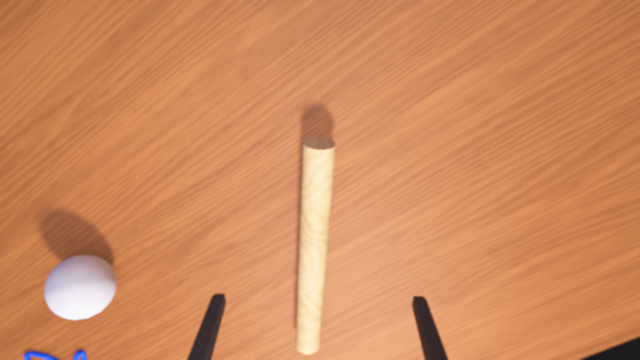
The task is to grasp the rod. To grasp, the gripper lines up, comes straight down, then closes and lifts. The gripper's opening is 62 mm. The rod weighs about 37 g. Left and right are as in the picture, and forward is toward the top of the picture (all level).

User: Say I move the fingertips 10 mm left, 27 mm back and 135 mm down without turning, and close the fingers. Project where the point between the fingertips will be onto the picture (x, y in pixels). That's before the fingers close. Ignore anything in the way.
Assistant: [306, 177]

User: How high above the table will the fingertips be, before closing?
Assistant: 9 mm

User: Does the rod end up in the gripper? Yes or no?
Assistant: Yes

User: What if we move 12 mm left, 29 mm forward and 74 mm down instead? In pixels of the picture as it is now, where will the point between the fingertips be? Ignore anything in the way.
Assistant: [295, 132]

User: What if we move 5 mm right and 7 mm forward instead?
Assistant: [334, 284]

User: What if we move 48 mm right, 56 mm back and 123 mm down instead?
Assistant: [393, 224]

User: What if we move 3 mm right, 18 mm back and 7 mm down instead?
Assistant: [326, 322]

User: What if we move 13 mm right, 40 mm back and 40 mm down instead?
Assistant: [347, 299]

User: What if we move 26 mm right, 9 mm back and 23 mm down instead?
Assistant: [386, 272]

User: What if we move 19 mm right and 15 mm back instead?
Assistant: [373, 330]
